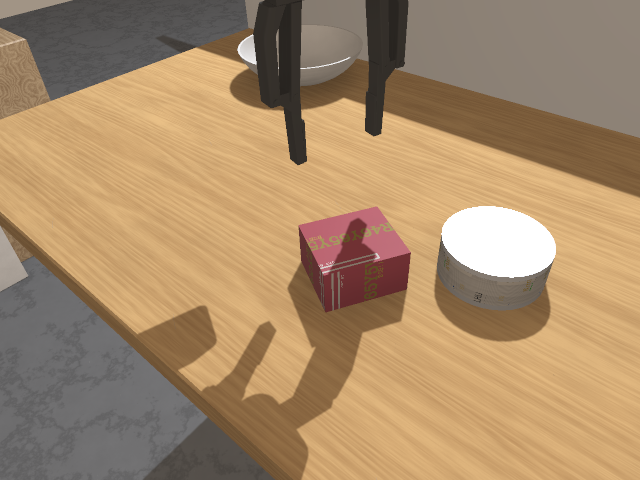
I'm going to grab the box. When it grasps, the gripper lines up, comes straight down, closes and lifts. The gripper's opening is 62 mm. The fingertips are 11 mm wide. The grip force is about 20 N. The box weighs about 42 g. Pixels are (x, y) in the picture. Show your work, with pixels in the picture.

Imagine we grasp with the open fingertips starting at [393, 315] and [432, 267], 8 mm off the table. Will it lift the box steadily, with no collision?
Way in: a finger hits the can at [443, 243].
Answer: No
